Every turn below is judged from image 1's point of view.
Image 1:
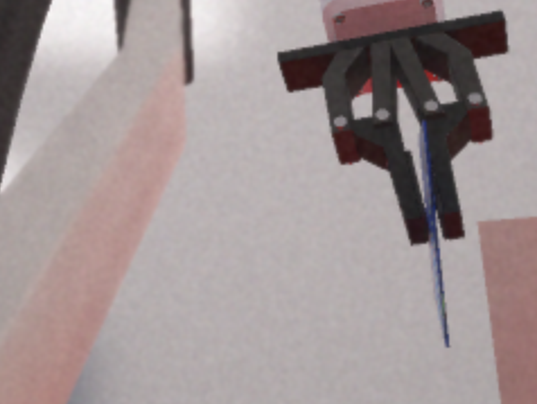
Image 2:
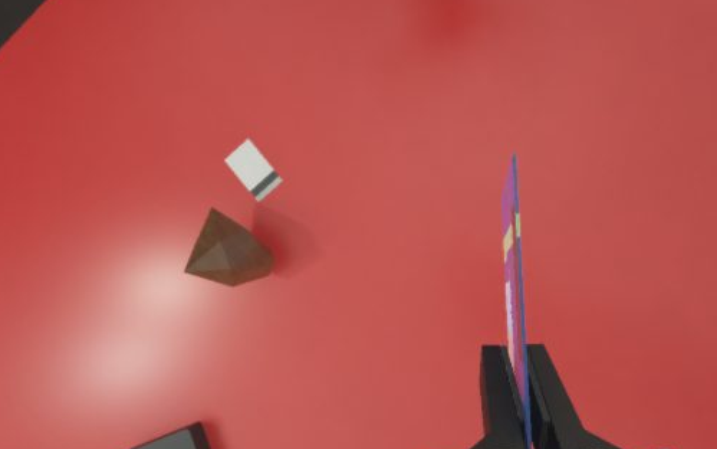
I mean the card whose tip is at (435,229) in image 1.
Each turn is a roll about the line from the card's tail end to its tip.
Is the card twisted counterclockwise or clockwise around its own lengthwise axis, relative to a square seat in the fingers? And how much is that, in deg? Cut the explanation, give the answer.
8° clockwise

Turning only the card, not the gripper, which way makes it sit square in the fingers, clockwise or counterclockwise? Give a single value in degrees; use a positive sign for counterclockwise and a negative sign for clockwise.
8
